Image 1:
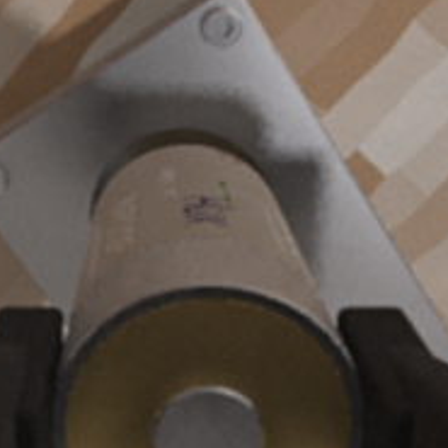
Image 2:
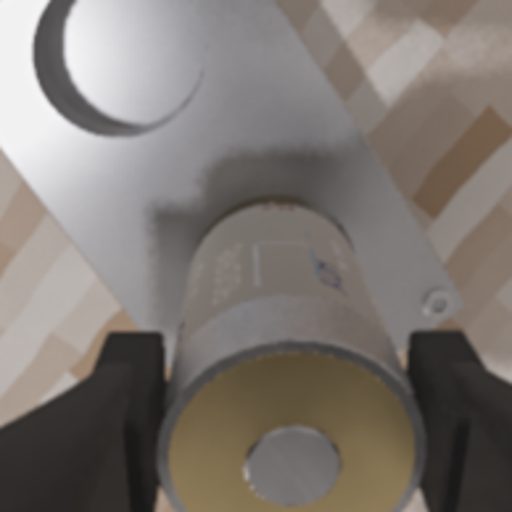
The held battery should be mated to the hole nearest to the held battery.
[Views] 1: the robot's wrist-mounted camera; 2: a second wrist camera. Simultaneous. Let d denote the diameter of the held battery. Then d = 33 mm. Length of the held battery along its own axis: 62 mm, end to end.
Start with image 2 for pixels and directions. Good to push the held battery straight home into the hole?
Not yet. Swing the held battery's rear end 3 degrees right, pivoting on its tip. Move the held battery 0.7 mm right and 0.8 mm away from the camera. Then slide it straight in.
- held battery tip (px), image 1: (186, 238)
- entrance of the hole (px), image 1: (182, 219)
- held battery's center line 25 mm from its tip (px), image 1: (192, 295)
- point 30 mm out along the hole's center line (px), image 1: (176, 283)
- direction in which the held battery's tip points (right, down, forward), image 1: [0.00, -0.31, 0.95]
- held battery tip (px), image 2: (274, 286)
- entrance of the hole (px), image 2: (275, 274)
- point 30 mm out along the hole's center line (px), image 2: (293, 334)
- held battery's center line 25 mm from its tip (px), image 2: (280, 340)
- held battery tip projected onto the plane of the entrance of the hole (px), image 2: (270, 272)
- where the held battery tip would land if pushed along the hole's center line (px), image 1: (187, 223)
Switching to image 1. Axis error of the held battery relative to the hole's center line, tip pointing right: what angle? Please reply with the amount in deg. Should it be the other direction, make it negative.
-4
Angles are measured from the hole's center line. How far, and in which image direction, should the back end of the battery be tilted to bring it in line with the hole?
4° to the left
